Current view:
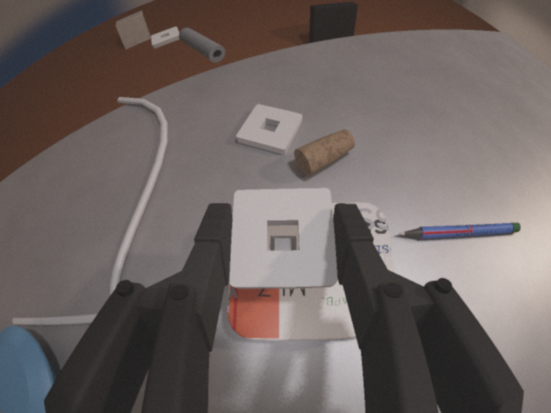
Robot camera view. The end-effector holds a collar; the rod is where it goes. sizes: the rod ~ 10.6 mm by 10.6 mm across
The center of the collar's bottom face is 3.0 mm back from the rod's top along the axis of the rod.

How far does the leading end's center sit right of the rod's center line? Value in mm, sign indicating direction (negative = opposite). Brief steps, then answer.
Leading end at [283, 239], rod at [283, 246]
Gap along the axis ≈ 3.0 mm
Pushed straight on, it lands at [283, 242]
Its miss has a component of 0.3 px right
Scale that way ≈ 2.54 px/mm
Offset = 0.3 / 2.54 = 0.1 mm
So: 0.1
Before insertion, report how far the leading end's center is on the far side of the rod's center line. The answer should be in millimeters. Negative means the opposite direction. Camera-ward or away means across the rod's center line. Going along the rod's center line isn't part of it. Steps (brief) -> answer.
Leading end at [283, 239], rod at [283, 246]
Gap along the axis ≈ 3.0 mm
Pushed straight on, it lands at [283, 242]
Its miss has a component of 4.0 px away from the camera
Scale that way ≈ 2.38 px/mm
Offset = 4.0 / 2.38 = 1.7 mm
So: 1.7
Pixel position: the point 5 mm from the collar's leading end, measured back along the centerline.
[282, 236]
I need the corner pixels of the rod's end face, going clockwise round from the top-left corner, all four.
[274, 238], [291, 238], [292, 254], [274, 254]
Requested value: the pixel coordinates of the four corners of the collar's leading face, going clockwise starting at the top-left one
[237, 196], [328, 194], [334, 287], [232, 288]
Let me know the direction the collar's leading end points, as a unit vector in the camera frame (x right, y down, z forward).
[0.05, 0.40, 0.91]
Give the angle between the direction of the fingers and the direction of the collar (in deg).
53°
